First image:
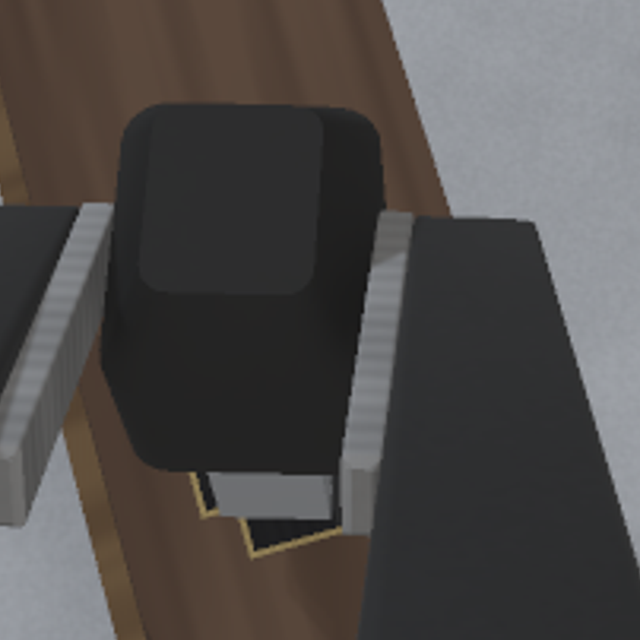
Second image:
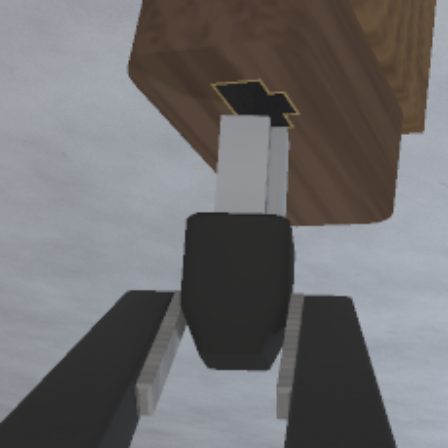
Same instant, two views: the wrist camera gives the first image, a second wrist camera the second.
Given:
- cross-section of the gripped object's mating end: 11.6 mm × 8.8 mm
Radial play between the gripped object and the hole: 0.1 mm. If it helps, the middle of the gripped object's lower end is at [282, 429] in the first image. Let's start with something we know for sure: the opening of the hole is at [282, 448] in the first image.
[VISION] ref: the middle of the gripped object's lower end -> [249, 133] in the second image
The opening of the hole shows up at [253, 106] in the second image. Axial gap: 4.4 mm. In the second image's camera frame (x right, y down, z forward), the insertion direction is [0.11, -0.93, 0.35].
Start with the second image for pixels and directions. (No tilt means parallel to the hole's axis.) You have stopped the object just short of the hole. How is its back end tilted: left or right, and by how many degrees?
Right, 6°
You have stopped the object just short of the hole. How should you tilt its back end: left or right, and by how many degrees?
Left, 6°
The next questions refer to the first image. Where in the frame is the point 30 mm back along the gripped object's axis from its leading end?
[237, 222]
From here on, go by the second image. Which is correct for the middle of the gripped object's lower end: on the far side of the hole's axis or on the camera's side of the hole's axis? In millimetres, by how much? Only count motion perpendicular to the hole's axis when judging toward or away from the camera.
0 mm
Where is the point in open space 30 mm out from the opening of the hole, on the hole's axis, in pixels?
[220, 302]
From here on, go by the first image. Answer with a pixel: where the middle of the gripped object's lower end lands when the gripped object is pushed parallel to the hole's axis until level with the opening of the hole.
[281, 448]
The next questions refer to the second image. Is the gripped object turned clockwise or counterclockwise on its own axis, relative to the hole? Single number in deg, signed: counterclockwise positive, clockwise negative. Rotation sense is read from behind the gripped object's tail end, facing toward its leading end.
-19
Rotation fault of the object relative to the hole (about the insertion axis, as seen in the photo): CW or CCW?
CW
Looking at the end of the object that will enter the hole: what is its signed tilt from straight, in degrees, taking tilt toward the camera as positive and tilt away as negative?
3°
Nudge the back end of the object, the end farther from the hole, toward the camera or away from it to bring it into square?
Toward the camera
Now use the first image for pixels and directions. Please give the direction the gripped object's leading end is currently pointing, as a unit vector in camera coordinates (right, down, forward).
[-0.02, 0.43, 0.90]
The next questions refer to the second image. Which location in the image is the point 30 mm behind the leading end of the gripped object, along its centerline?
[236, 340]
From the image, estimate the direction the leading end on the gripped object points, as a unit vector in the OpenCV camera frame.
[0.02, -0.96, 0.28]
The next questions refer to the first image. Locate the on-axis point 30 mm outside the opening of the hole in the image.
[285, 292]
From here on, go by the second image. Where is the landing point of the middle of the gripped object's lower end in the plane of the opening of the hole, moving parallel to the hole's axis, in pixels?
[253, 106]
